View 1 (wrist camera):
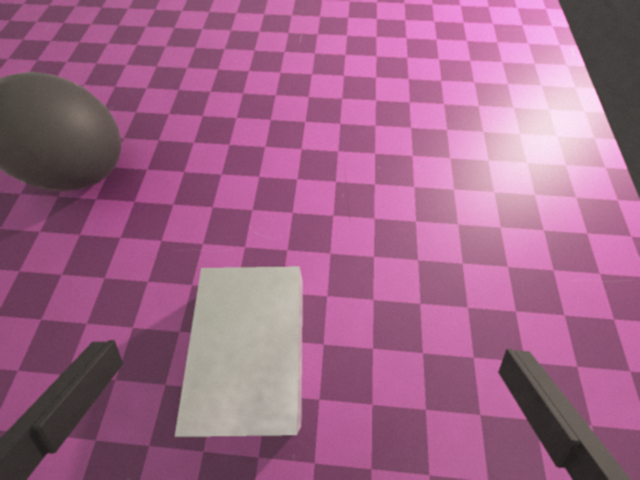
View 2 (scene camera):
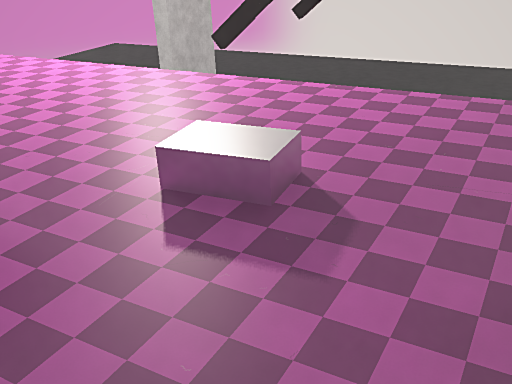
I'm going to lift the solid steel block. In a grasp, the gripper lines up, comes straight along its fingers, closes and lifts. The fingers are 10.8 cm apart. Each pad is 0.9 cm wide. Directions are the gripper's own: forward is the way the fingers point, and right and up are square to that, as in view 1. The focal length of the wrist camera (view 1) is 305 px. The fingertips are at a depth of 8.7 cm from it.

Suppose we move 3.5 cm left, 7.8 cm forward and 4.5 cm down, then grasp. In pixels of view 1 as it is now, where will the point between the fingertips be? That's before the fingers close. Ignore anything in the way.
(257, 308)

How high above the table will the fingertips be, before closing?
0.8 cm

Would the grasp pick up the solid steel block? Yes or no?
Yes

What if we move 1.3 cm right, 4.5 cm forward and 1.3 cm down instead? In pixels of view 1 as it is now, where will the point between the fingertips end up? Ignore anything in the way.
(344, 298)

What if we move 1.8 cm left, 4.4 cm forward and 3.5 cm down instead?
(275, 338)

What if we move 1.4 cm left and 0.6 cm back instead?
(253, 372)

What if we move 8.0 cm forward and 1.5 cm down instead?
(316, 261)
